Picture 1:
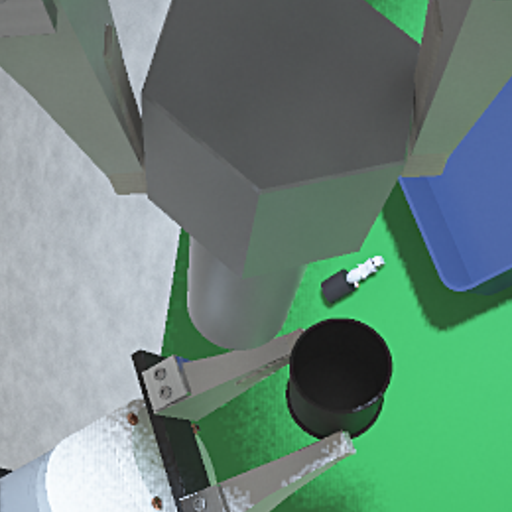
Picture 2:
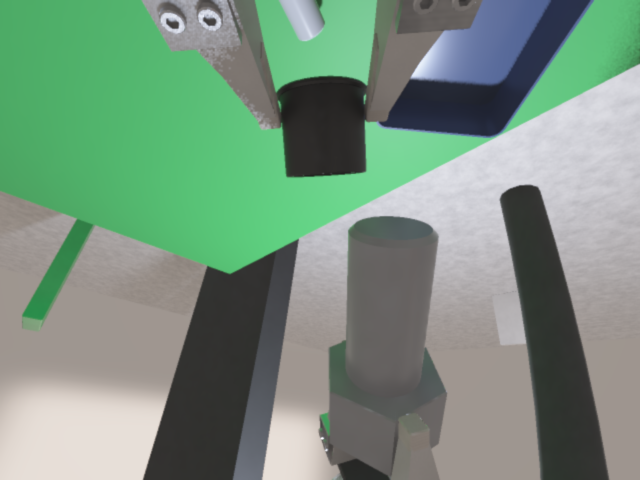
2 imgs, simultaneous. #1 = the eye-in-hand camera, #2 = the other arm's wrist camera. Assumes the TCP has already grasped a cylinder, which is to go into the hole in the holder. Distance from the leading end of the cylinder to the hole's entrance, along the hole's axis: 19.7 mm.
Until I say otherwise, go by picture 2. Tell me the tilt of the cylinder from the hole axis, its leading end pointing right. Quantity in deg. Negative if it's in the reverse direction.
3.9
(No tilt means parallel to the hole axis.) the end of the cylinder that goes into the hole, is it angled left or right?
right
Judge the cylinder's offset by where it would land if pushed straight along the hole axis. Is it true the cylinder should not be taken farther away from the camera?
No
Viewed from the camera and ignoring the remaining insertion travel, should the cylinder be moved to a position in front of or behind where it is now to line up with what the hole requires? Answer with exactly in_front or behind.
behind
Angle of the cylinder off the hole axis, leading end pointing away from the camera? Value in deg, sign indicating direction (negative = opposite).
-10.0
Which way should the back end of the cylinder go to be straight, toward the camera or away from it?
Toward the camera, by 10.0°.
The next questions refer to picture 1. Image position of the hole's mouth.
(340, 364)
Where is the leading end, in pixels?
(237, 306)
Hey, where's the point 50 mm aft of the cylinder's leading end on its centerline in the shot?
(259, 207)
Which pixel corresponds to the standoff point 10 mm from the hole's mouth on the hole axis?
(343, 353)
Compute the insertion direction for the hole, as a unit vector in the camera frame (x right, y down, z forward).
[0.06, 0.28, 0.96]
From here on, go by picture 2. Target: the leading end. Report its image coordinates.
(392, 226)
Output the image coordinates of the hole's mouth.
(326, 174)
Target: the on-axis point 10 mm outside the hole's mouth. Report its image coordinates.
(327, 198)
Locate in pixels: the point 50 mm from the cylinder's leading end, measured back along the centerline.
(383, 345)
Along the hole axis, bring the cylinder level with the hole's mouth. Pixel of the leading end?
(391, 168)
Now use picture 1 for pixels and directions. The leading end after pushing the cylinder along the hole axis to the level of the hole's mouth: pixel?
(242, 332)
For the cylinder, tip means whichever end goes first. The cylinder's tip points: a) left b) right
a
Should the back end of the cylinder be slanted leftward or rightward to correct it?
It should be slanted leftward.
